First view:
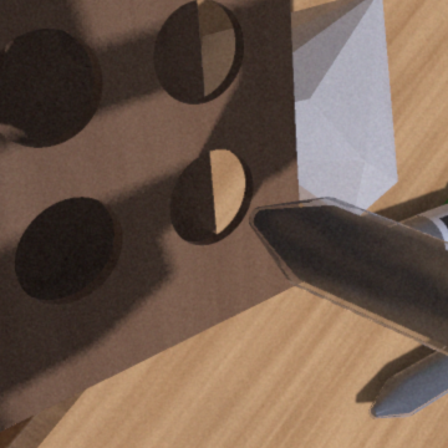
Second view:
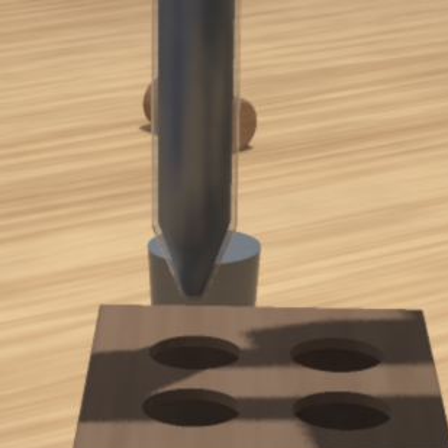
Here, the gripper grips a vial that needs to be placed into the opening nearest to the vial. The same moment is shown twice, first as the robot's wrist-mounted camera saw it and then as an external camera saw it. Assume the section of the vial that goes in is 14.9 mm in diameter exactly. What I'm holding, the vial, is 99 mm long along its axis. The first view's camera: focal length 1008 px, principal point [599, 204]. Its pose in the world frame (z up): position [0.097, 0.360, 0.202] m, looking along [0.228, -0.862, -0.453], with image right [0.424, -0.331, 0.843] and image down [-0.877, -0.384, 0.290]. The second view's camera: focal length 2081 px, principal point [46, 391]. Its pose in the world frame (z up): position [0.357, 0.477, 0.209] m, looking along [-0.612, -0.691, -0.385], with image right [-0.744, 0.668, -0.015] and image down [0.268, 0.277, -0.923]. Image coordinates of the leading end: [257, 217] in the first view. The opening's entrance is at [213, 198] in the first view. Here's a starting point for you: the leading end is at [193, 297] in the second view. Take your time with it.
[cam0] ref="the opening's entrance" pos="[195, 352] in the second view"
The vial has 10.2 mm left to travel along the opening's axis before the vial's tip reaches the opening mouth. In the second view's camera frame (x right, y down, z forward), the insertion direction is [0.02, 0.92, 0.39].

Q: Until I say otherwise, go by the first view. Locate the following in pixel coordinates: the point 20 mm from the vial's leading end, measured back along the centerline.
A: [348, 255]

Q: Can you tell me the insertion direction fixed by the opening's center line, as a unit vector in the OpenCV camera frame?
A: [-0.84, -0.29, 0.45]

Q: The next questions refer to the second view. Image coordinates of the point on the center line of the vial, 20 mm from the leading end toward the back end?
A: [194, 188]

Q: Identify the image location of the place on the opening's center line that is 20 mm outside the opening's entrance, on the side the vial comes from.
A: [196, 245]

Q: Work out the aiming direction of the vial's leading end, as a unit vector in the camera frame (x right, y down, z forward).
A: [0.02, 0.92, 0.39]

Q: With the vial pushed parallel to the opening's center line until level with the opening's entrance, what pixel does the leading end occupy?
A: [192, 351]

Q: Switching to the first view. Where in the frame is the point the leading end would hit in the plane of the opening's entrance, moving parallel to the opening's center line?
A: [215, 199]
